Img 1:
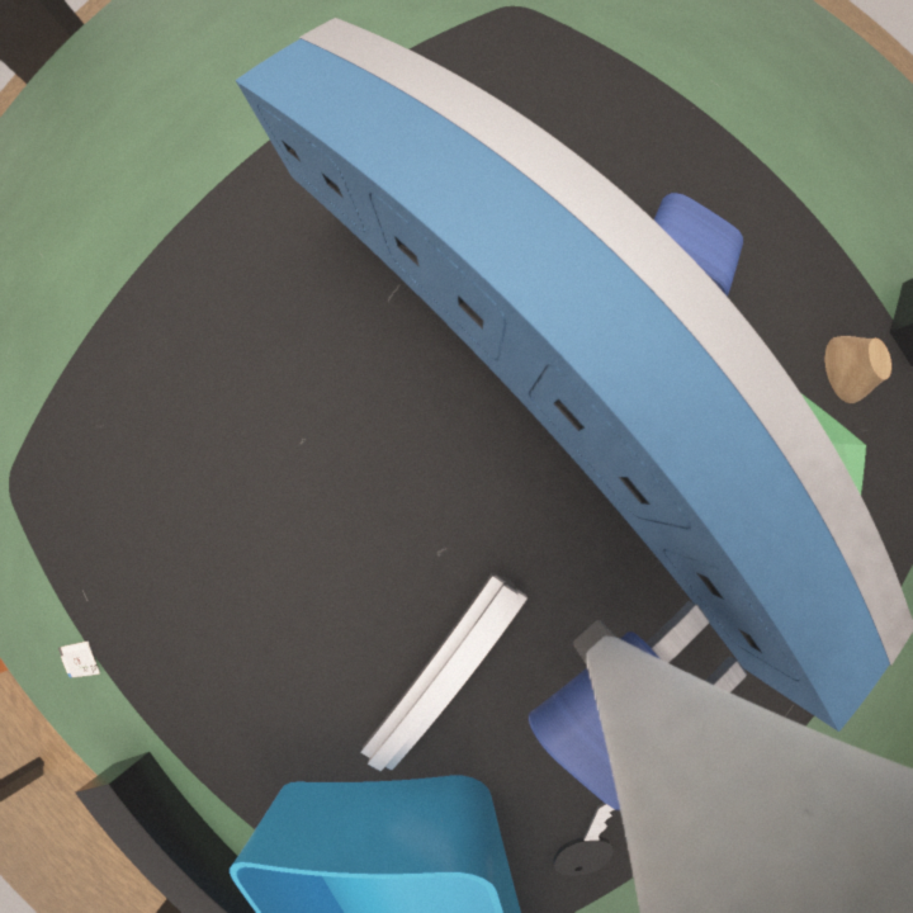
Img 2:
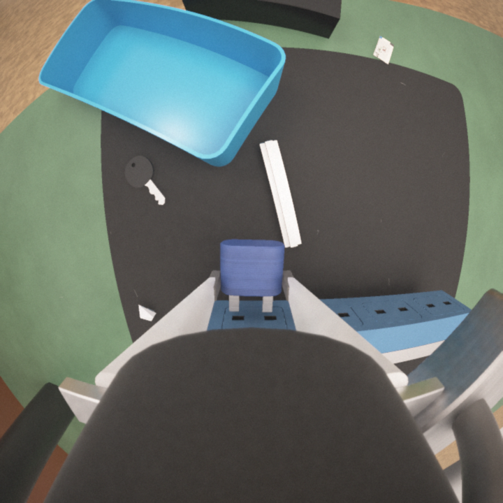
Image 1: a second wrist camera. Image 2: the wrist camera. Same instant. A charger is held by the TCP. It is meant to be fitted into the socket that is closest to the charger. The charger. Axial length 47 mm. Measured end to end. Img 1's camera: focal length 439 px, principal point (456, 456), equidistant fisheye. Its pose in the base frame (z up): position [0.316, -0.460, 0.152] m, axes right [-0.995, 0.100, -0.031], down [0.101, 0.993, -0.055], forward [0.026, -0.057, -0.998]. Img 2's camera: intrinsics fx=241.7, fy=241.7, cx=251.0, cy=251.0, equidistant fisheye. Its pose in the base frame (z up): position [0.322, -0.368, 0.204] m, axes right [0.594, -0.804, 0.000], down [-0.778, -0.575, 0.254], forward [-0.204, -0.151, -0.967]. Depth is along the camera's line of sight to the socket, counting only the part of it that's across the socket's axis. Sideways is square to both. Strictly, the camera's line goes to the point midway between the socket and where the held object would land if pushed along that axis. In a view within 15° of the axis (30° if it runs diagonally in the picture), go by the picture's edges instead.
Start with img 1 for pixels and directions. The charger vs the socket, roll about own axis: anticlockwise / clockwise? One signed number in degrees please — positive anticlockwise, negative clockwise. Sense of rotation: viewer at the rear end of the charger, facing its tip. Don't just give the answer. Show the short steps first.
Across its tip, its midline runs from (693, 601) to (743, 671)
Matched to the socket, that would run from (693, 601) to (743, 671)
So it's rolled about 0°
Answer: 0

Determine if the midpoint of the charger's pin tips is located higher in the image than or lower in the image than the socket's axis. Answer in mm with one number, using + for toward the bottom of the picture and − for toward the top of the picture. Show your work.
Tip at (720, 638), socket at (731, 614)
Gap along the axis ≈ 5.9 mm
Pushed straight in, it lands at (736, 621)
Its miss has a component of 8.3 px toward the bottom of the picture
Scale that way ≈ 3.75 px/mm
Offset = 8.3 / 3.75 = 2.2 mm
Answer: 2.2
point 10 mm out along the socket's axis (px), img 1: (703, 644)
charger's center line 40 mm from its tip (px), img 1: (597, 748)
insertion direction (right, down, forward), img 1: [0.74, -0.67, 0.01]
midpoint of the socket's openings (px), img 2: (254, 318)
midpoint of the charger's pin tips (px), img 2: (250, 310)
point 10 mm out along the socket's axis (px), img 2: (254, 305)
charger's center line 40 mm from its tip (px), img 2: (252, 253)
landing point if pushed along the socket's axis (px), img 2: (250, 318)
